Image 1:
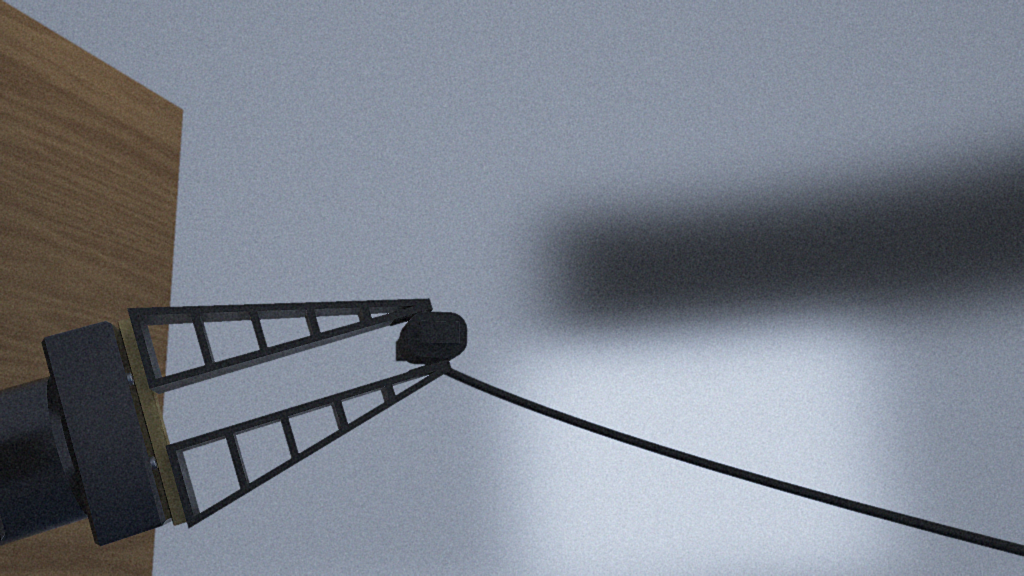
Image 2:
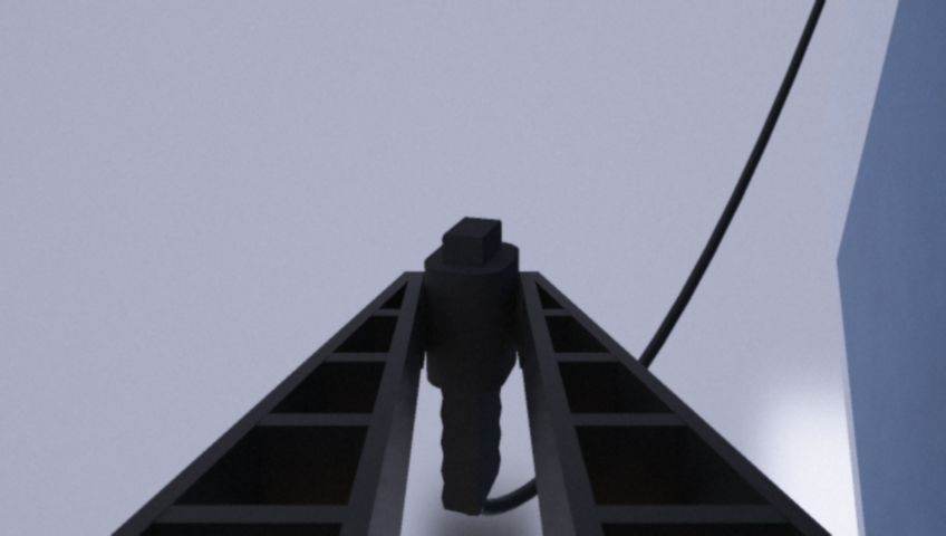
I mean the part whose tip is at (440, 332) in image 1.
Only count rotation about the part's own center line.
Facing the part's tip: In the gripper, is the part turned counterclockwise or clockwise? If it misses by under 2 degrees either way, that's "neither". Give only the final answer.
Clockwise

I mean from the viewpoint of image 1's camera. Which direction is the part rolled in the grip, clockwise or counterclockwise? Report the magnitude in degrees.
Clockwise, 18 degrees
